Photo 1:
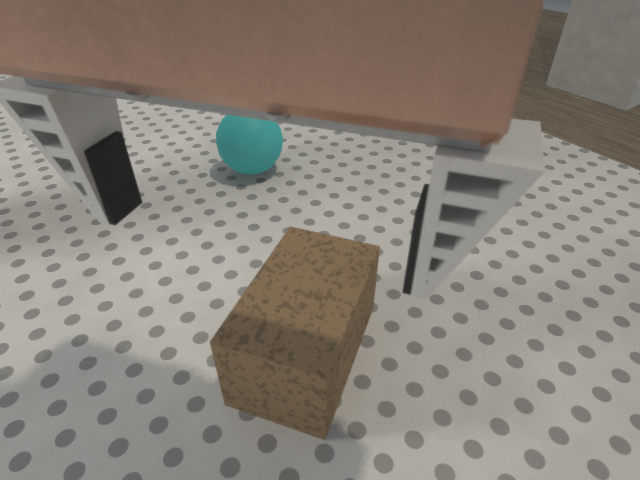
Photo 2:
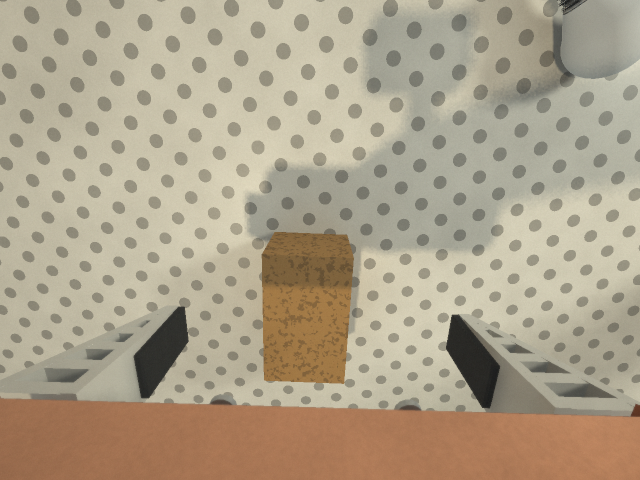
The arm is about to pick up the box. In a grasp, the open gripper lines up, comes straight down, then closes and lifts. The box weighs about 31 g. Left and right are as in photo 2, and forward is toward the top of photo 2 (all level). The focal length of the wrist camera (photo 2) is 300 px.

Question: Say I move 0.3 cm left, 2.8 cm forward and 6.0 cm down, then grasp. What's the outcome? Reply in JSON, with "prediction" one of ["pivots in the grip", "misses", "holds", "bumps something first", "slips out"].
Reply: {"prediction": "misses"}

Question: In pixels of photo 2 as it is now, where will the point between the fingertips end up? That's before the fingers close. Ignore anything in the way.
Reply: (314, 215)

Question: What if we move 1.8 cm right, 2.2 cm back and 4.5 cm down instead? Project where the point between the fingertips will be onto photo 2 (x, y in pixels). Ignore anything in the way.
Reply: (354, 315)

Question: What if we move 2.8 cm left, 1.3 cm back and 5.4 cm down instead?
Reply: (268, 292)

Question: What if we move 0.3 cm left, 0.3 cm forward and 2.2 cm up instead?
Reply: (306, 363)

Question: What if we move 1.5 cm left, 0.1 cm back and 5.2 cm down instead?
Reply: (291, 272)

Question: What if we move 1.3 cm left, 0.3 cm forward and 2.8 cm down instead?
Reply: (290, 285)

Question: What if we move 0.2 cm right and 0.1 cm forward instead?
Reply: (322, 325)

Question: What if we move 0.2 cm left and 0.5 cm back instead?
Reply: (311, 339)

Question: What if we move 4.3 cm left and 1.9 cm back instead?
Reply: (202, 370)
